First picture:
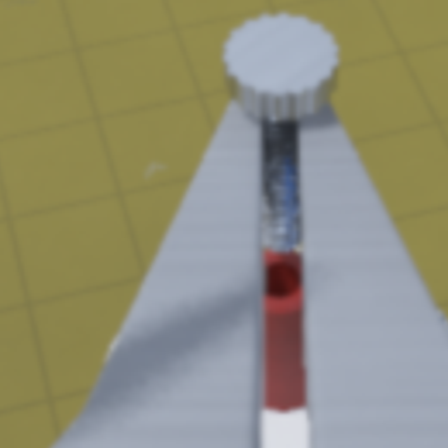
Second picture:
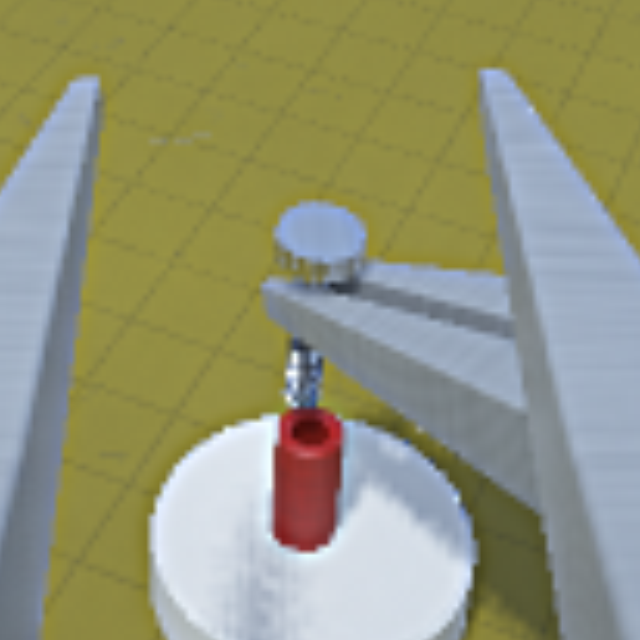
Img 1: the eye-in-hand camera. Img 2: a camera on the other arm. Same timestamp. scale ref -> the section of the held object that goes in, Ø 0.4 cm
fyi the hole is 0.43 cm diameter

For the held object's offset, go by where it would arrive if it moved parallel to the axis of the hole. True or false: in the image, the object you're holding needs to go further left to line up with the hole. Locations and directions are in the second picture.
False
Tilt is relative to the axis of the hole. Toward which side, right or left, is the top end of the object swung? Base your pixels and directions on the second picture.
right
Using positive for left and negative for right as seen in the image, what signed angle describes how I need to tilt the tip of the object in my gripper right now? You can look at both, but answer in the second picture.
-2°
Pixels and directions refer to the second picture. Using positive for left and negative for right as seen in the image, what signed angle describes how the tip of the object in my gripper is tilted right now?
2°
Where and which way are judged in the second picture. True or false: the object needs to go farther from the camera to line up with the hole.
False
